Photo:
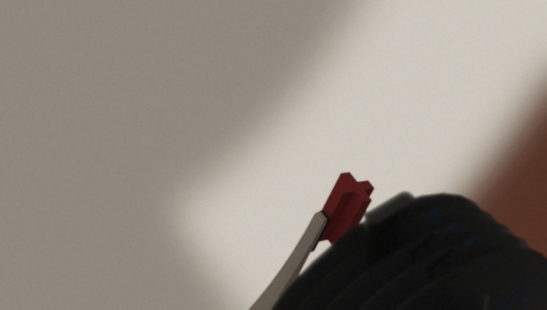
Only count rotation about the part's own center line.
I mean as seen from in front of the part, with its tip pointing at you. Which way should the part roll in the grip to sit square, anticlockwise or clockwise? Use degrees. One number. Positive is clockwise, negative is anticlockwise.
-5

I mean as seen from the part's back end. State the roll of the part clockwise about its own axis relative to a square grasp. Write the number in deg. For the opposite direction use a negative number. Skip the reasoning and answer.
-5

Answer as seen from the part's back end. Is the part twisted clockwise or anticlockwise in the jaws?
anticlockwise

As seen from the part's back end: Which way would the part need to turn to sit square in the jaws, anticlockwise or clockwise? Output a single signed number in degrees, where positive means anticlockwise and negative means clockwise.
-5
